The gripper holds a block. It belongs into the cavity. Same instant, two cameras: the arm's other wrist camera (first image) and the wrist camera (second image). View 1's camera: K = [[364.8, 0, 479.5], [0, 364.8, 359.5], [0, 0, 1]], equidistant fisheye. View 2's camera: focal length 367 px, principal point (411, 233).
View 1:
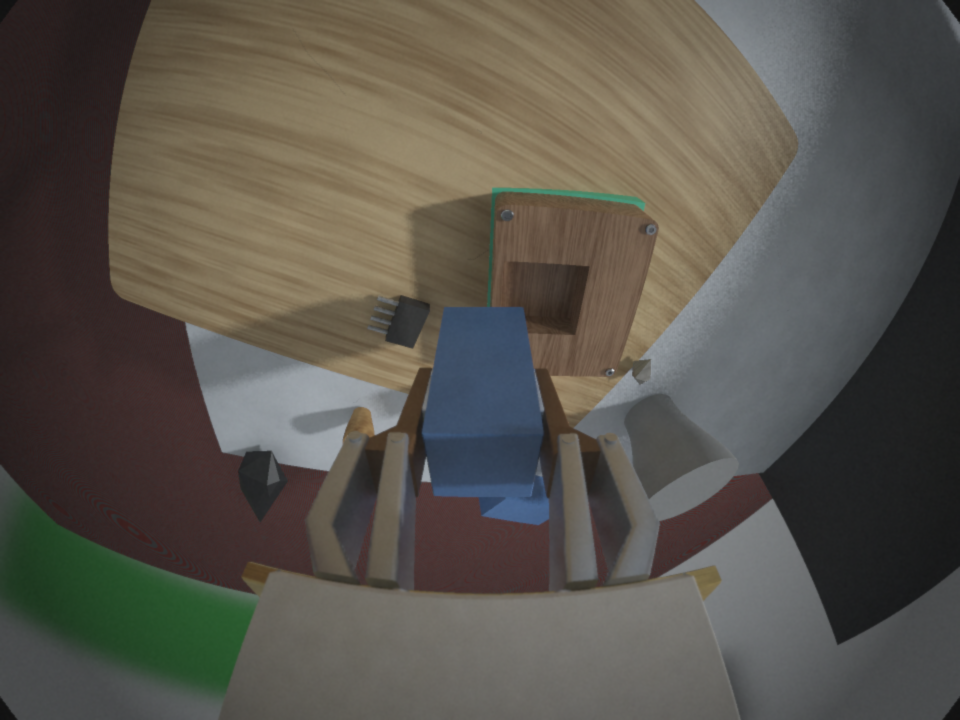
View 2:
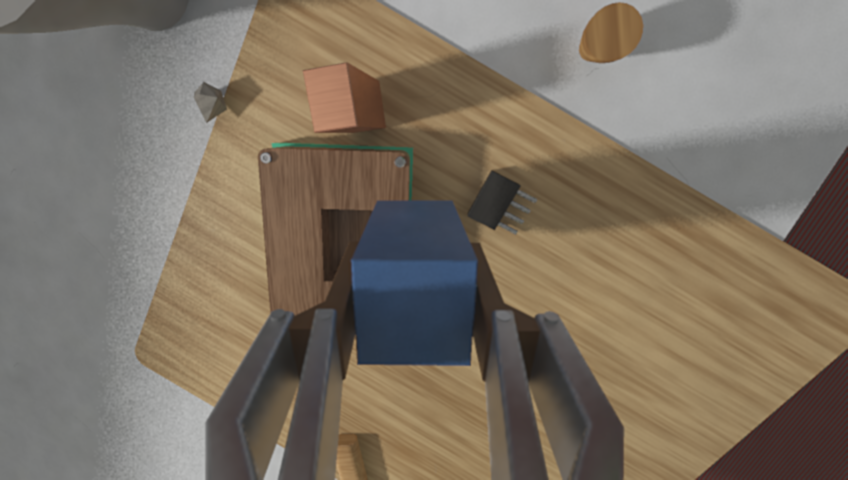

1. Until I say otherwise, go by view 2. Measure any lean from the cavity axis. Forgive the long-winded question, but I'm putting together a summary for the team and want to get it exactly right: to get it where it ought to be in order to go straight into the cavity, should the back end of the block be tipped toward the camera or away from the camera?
Toward
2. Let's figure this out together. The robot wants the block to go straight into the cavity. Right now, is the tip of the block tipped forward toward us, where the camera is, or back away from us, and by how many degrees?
Forward toward us, 3 degrees.
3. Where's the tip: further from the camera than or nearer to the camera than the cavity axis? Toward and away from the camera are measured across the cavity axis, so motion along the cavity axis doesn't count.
Nearer
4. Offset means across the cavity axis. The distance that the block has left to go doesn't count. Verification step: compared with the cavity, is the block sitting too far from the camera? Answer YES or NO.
NO
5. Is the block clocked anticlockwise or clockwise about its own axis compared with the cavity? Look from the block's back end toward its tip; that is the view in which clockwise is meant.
Anticlockwise
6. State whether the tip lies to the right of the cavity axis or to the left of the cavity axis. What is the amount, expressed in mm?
30 mm right
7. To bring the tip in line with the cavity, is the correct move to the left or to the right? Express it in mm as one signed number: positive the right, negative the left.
-30
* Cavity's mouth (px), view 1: (542, 300)
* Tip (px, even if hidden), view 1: (483, 338)
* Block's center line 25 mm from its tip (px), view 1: (483, 367)
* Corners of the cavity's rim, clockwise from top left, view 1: (503, 261), (589, 266), (575, 335), (499, 332)
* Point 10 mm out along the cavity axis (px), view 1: (544, 309)
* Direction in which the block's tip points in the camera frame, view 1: [0.01, -0.61, 0.79]
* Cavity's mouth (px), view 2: (360, 247)
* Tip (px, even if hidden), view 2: (414, 235)
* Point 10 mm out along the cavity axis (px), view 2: (358, 252)
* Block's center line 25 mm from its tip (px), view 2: (414, 251)
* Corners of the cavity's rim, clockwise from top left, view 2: (321, 208), (399, 211), (397, 283), (323, 281)
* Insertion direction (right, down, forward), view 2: [0.01, -0.27, 0.96]
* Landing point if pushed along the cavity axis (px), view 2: (414, 227)
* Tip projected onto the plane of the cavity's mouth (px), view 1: (483, 318)
